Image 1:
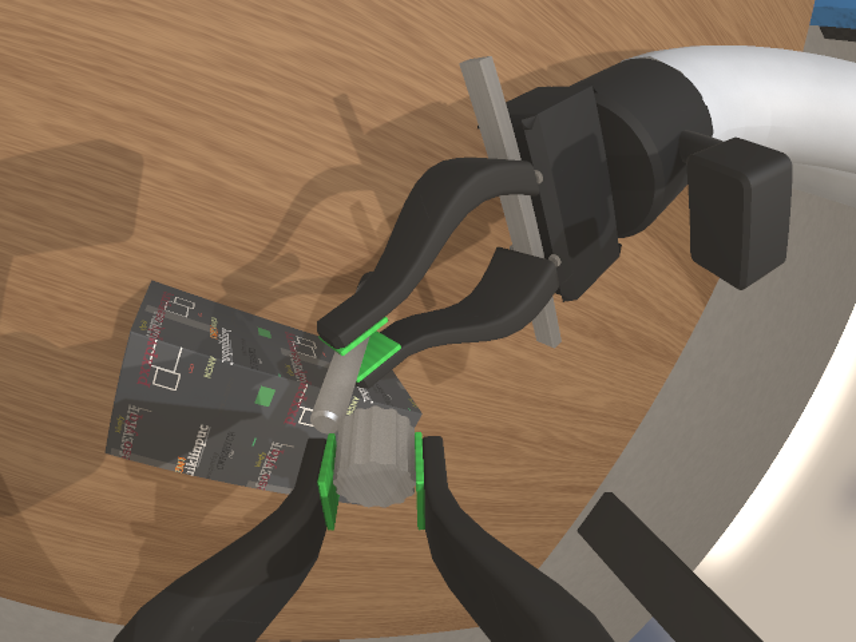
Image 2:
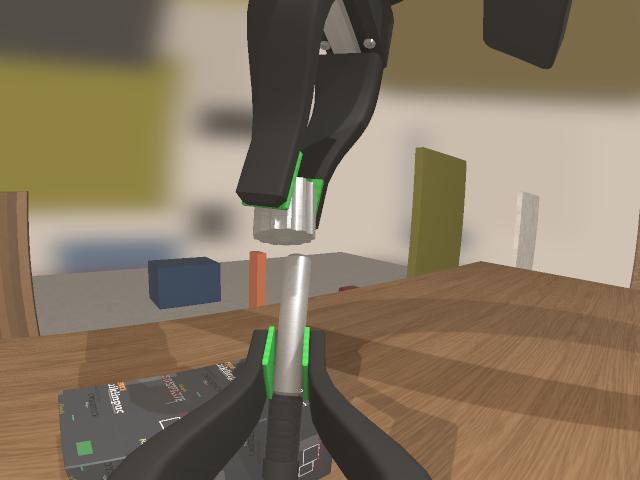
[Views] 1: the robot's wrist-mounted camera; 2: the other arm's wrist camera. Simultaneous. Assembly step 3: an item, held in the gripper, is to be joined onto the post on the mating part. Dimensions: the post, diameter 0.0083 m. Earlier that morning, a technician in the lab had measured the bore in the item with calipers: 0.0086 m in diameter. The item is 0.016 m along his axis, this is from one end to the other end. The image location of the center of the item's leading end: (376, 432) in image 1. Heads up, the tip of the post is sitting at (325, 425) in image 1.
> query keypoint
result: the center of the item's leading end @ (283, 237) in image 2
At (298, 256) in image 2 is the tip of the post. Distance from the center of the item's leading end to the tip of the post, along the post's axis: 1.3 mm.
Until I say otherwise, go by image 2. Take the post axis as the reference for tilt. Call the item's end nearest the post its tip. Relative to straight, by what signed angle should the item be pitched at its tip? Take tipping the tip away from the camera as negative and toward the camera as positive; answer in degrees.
+6°
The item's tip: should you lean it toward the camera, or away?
toward
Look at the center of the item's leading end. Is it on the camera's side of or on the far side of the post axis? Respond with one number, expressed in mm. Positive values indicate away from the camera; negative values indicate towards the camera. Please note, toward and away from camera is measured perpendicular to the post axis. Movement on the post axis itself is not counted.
-12
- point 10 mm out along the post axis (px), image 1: (315, 456)
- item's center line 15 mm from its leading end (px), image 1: (374, 483)
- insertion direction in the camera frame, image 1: [0.08, -0.56, 0.83]
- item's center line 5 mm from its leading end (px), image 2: (284, 221)
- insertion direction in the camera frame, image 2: [-0.07, 0.93, -0.37]
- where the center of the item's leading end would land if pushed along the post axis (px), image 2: (283, 241)
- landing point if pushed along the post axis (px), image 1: (377, 428)
